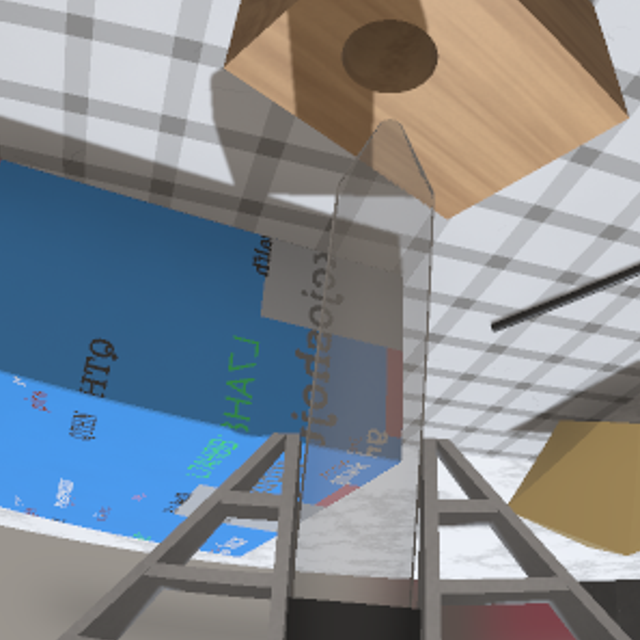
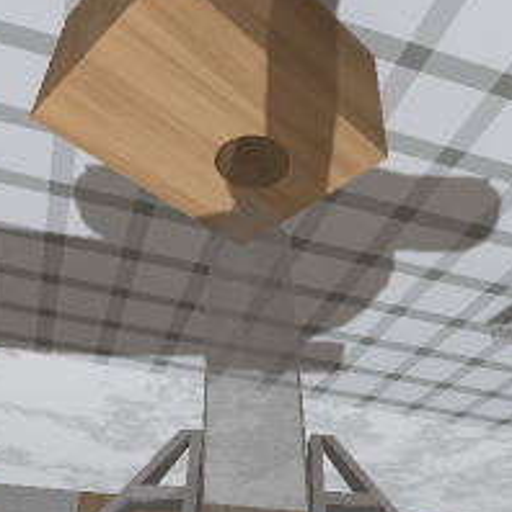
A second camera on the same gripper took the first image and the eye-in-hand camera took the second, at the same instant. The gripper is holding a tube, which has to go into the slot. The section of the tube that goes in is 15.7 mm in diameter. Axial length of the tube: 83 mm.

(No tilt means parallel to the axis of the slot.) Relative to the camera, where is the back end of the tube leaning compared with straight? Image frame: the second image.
Toward the camera
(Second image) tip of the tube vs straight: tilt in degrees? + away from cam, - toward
+6°
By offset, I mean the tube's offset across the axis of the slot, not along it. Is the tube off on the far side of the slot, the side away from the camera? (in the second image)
No
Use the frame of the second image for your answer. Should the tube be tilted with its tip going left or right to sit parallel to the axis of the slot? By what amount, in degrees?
3° right
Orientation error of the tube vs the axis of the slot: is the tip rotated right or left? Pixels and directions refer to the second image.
left
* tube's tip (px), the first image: (390, 126)
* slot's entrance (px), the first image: (389, 58)
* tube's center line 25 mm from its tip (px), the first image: (380, 255)
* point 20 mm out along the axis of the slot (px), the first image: (389, 137)
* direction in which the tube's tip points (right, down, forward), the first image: [0.09, -0.86, 0.51]
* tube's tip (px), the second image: (248, 198)
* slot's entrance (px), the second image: (252, 163)
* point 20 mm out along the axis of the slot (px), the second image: (249, 230)
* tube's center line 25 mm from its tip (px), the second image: (250, 289)
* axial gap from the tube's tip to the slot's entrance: 14.0 mm
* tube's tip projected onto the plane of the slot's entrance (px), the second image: (251, 152)
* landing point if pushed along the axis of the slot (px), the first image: (390, 72)
